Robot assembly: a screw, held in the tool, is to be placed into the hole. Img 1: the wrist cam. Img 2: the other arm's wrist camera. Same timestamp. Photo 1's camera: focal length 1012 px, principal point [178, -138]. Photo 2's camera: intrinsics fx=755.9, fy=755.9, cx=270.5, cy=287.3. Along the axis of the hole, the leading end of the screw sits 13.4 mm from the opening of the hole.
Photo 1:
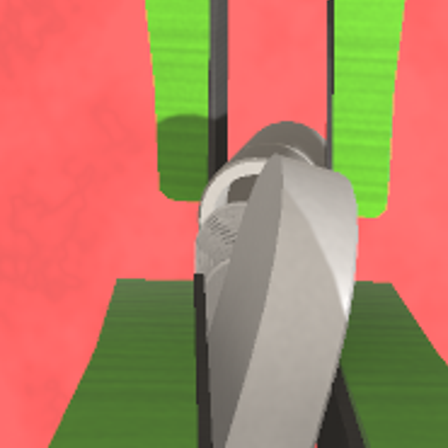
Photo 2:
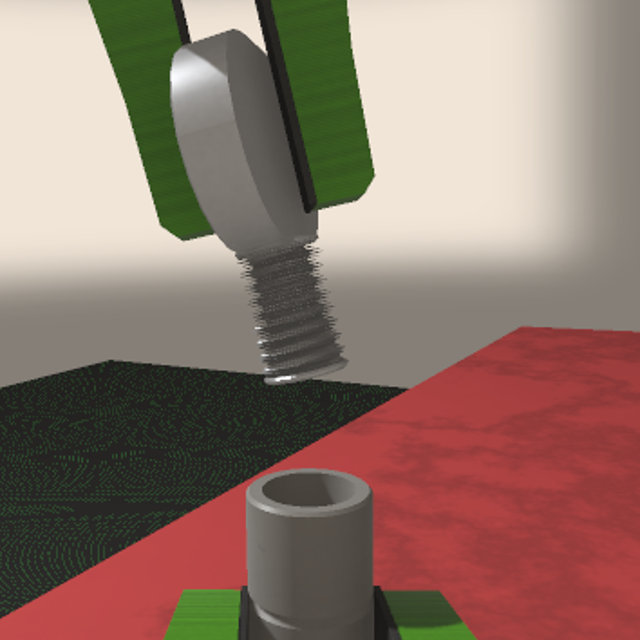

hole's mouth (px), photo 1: [257, 221]
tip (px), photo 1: [241, 246]
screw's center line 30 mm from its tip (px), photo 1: [263, 390]
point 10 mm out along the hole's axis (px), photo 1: [244, 242]
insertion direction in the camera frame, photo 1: [0.21, 0.12, 0.97]
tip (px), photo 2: [306, 374]
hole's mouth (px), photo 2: [309, 488]
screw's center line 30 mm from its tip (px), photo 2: [245, 115]
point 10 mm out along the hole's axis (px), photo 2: [307, 403]
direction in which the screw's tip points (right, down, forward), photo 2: [0.23, 0.97, 0.00]
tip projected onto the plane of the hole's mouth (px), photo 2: [308, 490]
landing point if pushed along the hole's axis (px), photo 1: [258, 218]

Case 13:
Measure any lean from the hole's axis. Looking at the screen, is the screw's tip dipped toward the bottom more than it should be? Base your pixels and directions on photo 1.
No

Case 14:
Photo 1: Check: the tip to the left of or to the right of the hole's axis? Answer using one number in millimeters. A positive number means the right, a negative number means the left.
0

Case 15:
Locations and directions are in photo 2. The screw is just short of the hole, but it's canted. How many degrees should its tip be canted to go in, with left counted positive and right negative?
+12°

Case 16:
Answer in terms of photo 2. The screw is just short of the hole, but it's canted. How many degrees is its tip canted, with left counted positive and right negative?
-12°
